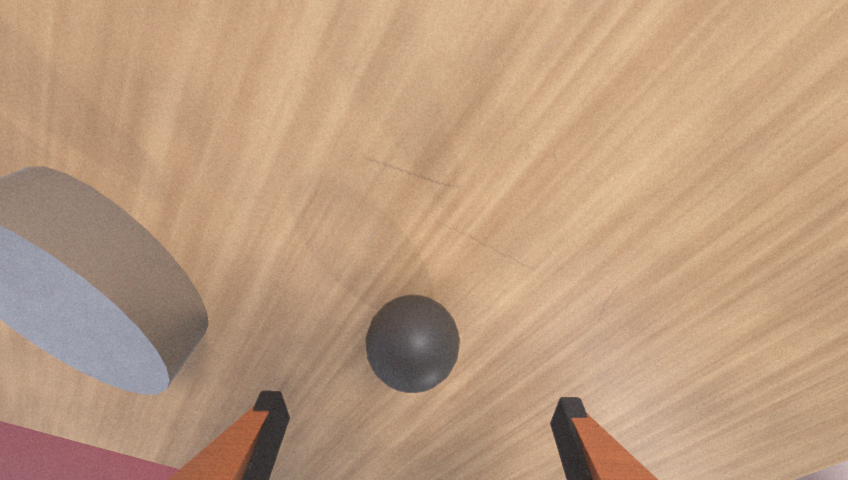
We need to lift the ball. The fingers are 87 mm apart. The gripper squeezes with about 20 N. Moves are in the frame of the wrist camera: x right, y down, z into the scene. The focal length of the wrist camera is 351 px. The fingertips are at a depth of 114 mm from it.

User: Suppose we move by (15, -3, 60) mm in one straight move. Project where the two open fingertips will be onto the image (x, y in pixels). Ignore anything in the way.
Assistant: (363, 341) and (539, 345)

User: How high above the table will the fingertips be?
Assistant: -12 mm

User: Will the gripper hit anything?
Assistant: Yes.
